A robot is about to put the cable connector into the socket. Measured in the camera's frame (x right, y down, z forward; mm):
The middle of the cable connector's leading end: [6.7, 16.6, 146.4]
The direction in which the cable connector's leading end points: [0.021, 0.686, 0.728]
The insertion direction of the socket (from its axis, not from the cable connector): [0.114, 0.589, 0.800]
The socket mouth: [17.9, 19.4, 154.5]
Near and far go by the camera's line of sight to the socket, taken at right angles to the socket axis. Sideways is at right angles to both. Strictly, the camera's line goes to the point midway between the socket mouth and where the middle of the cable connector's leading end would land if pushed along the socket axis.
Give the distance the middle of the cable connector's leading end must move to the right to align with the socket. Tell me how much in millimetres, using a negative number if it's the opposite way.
10.3
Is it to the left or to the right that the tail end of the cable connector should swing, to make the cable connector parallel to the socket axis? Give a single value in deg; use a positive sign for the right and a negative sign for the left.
-5.5
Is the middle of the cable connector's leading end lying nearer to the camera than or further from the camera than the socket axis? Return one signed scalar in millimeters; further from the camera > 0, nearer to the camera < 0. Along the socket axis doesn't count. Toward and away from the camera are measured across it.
-2.3
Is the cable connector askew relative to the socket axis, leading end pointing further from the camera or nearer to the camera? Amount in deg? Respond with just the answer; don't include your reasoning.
6.8° nearer
